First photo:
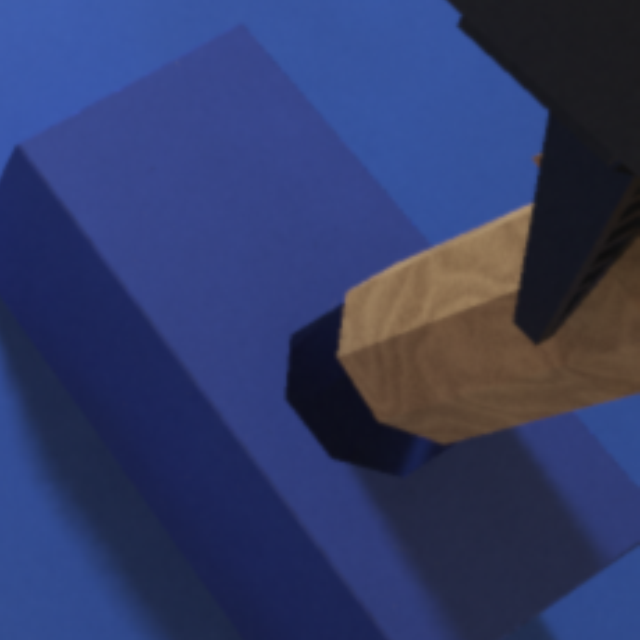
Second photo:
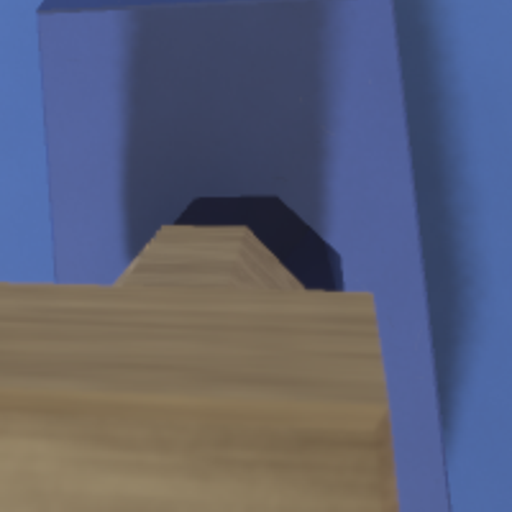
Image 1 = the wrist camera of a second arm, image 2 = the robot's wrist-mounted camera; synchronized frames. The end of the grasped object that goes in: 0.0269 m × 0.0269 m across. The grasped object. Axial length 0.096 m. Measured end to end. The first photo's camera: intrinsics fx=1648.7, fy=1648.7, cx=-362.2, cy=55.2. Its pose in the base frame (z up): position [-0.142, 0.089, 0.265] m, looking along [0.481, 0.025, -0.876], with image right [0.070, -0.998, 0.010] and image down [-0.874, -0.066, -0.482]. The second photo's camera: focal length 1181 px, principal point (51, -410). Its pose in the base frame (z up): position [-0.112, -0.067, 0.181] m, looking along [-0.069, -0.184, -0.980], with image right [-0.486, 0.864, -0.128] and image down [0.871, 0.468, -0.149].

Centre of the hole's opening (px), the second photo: (244, 302)
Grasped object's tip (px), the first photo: (420, 352)
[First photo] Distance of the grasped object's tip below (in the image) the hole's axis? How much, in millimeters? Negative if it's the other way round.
-2.6
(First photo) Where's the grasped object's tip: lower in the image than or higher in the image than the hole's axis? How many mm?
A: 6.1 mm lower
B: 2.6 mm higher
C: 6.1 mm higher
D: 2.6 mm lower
B
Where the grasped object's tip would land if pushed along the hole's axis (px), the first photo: (392, 373)
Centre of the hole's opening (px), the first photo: (372, 388)
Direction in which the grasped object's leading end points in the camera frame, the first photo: [-0.16, 0.37, 0.91]
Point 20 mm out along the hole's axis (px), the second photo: (250, 374)
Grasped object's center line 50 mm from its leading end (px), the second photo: (161, 493)
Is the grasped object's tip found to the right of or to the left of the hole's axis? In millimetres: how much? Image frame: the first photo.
Right, 4.0 mm
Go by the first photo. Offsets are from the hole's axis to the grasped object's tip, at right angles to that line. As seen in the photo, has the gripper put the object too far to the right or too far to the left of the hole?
It has put it too far to the right.
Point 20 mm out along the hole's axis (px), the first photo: (424, 348)
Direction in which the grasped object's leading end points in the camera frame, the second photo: [0.22, 0.31, 0.93]
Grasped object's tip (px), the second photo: (211, 341)
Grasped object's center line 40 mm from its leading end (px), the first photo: (593, 291)
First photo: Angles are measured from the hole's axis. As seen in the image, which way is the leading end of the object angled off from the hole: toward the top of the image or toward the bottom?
top
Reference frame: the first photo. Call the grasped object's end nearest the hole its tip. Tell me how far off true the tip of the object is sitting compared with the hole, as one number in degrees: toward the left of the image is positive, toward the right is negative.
9°
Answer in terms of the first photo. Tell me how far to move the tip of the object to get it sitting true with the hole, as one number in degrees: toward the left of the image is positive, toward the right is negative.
-9°
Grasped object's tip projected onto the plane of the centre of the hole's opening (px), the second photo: (210, 305)
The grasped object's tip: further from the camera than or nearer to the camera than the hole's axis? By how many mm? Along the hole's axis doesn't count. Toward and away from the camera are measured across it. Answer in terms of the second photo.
Further, 0.5 mm
